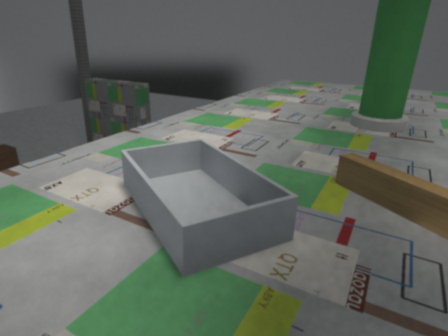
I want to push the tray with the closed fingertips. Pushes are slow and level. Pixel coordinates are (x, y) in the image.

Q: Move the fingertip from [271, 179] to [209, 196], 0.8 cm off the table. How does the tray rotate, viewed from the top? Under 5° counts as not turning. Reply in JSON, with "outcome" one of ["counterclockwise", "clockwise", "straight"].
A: {"outcome": "straight"}
